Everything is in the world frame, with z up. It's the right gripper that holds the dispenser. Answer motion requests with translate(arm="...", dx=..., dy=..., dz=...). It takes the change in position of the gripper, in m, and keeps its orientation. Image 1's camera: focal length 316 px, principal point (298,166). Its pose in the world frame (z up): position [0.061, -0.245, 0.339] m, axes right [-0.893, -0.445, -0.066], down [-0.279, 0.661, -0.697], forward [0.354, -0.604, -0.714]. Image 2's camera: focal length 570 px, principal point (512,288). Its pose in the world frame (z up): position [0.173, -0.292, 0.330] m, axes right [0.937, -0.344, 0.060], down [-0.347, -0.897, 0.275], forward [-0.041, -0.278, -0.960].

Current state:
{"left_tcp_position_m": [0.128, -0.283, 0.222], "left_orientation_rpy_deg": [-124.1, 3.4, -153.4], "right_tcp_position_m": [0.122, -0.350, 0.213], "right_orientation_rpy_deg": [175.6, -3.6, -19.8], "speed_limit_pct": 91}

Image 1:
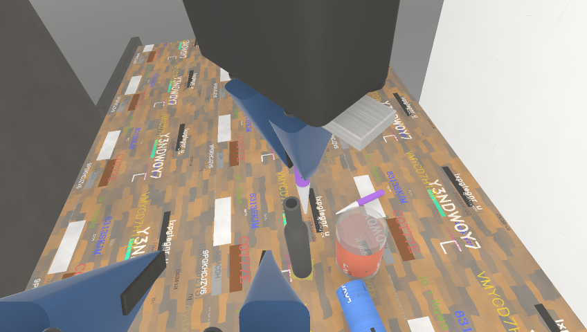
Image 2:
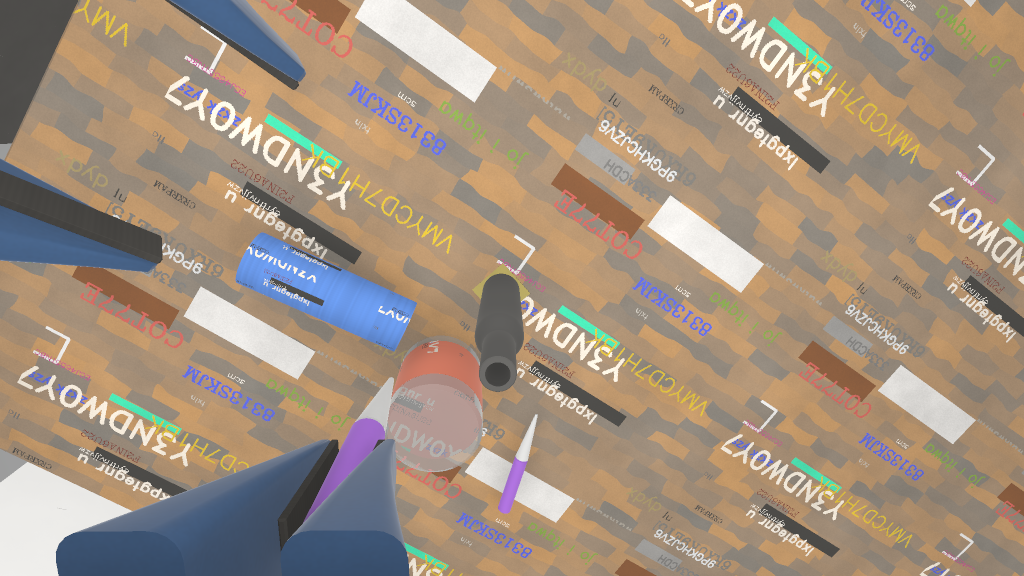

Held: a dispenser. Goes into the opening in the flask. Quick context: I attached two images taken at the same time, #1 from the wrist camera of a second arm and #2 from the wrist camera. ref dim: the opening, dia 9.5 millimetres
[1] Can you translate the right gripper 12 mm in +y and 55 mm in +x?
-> translate(arm="right", dx=0.055, dy=0.012, dz=0.000)
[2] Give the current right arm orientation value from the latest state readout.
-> [175.6, -3.6, -19.8]
